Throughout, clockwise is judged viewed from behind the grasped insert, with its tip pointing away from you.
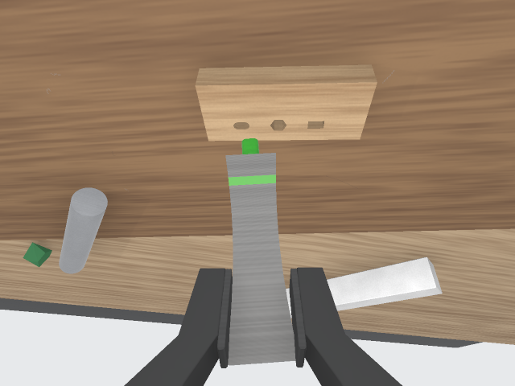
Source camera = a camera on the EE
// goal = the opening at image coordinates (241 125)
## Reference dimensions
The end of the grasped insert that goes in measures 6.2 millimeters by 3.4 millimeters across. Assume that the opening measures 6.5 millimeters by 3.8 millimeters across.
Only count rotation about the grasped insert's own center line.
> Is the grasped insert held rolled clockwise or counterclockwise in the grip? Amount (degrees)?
0 degrees
